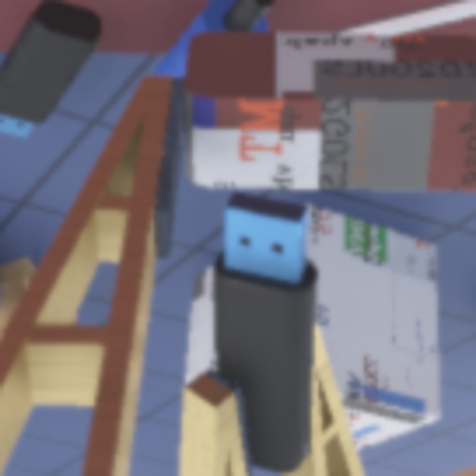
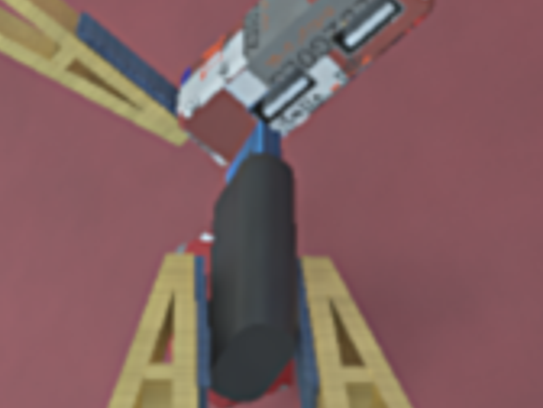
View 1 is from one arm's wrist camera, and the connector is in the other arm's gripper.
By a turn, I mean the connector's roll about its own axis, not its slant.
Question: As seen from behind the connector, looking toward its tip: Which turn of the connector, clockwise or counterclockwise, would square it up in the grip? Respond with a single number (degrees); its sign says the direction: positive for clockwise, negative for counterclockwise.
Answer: -25
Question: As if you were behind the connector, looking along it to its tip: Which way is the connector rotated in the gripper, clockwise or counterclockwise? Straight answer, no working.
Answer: Clockwise
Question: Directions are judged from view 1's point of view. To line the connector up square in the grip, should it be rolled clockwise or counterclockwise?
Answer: Clockwise
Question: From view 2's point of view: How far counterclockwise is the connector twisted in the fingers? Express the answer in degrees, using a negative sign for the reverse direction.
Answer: -25
